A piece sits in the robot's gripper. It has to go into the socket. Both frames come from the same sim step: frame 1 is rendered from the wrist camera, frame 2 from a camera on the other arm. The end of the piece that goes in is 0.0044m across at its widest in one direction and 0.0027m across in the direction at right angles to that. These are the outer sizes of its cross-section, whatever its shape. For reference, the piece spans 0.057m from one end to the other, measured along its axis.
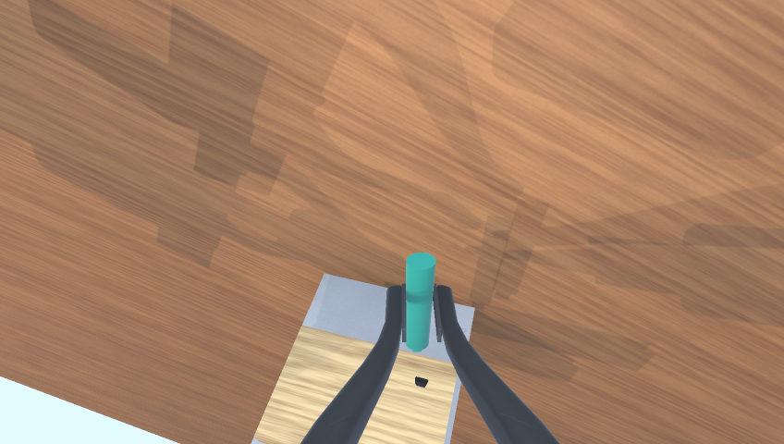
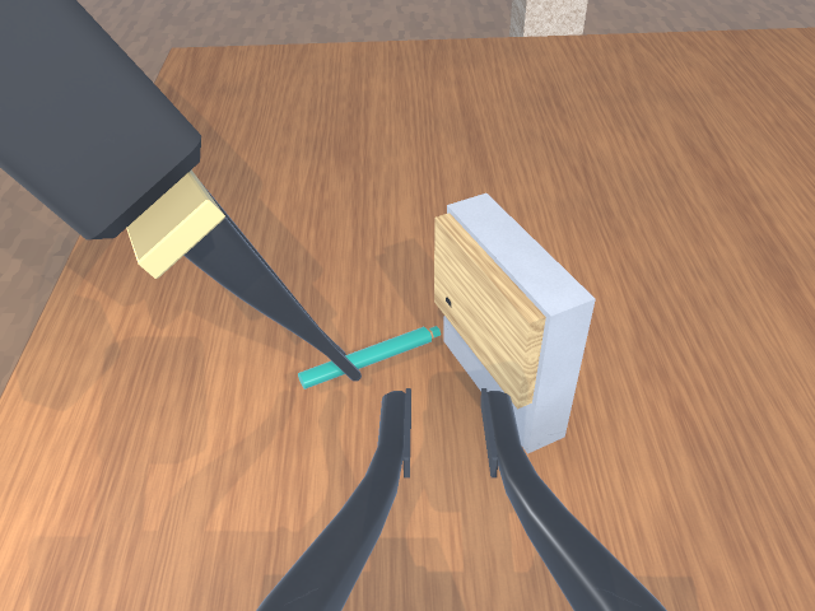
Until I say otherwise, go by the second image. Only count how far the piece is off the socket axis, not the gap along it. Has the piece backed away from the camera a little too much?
Yes
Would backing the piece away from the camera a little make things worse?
Yes
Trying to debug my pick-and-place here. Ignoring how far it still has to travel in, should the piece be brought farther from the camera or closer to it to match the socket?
Closer
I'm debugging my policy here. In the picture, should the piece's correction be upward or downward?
Upward
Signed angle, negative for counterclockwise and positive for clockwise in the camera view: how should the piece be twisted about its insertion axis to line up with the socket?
16°
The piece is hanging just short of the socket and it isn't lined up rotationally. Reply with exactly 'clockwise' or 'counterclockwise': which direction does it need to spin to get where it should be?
clockwise
